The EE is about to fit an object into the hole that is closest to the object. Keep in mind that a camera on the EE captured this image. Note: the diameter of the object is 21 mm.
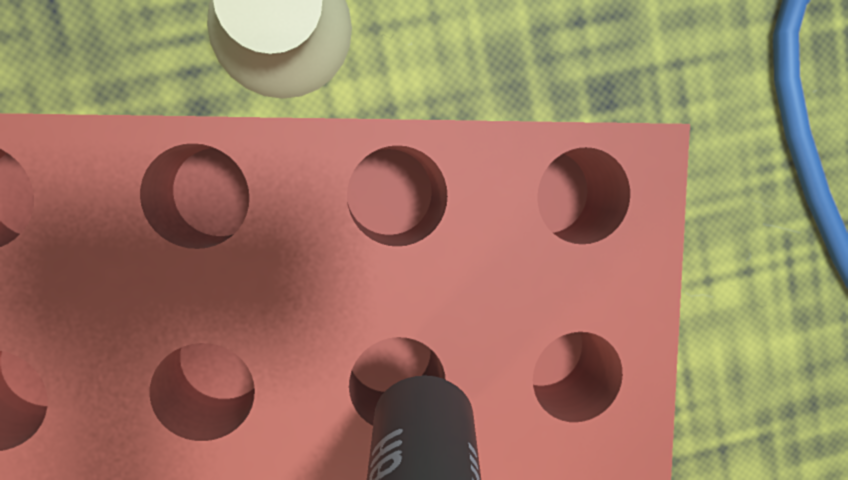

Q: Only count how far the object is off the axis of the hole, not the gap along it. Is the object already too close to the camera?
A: No
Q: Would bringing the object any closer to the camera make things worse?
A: No
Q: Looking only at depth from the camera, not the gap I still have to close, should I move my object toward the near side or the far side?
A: Toward the near side.
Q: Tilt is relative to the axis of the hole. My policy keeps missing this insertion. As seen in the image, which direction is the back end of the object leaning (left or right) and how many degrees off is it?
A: Left, 11 degrees
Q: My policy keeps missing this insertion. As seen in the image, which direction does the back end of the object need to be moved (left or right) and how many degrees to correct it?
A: Right, 11 degrees
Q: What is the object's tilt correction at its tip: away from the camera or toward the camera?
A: The tip needs 12° away from the camera.
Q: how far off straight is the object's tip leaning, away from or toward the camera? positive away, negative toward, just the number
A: -12°
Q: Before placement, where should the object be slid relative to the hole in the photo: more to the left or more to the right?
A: It should be slid more to the left.
